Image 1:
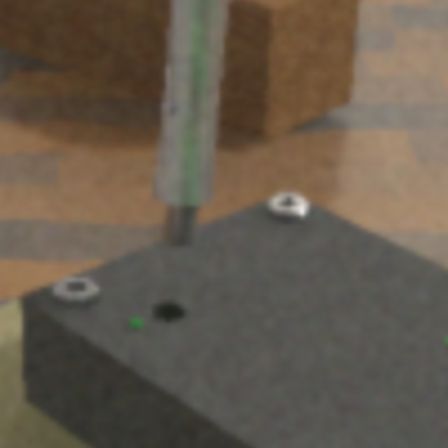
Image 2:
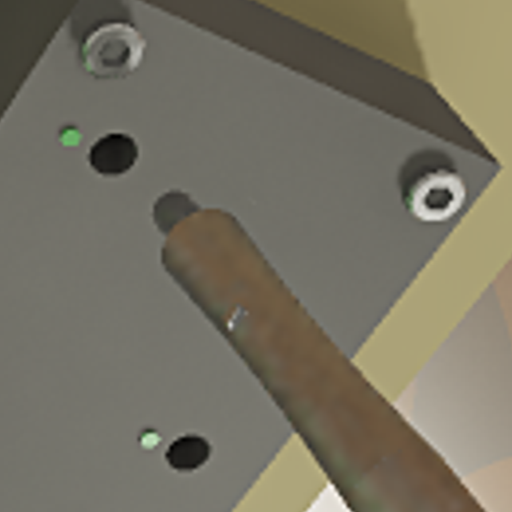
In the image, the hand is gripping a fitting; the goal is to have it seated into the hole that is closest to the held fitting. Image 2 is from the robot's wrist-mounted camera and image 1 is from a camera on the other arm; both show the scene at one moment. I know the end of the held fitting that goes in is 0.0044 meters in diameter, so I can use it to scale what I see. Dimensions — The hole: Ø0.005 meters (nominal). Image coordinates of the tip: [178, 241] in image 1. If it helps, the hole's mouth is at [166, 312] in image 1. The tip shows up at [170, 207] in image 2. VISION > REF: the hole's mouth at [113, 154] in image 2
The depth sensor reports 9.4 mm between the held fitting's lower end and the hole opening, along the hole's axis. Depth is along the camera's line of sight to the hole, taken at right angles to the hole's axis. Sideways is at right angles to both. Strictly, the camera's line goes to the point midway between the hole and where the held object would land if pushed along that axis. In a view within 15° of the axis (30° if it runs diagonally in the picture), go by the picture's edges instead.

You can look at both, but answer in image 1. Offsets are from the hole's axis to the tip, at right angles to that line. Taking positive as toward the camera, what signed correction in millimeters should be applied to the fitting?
+2.8 mm
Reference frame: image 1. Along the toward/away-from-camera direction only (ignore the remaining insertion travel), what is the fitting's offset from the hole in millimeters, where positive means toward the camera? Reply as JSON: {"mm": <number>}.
{"mm": -2.8}
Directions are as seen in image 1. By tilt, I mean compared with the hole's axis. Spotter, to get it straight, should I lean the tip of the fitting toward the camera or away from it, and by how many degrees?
Away from the camera, 9°
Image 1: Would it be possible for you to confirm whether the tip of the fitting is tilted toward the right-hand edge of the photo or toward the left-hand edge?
It is tilted toward the left-hand edge.
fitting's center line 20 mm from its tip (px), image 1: [191, 97]
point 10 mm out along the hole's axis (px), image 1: [168, 247]
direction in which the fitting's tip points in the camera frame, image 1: [-0.05, 0.92, 0.38]
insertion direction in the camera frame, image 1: [0.03, 0.86, 0.51]
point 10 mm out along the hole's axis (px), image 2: [141, 210]
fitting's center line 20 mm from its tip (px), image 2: [274, 335]
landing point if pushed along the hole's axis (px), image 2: [143, 155]
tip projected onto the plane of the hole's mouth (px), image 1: [177, 301]
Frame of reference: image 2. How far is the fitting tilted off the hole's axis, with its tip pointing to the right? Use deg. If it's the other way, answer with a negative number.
-8
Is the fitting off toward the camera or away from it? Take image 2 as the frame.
away
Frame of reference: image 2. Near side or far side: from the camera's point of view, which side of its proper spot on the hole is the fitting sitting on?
Far side
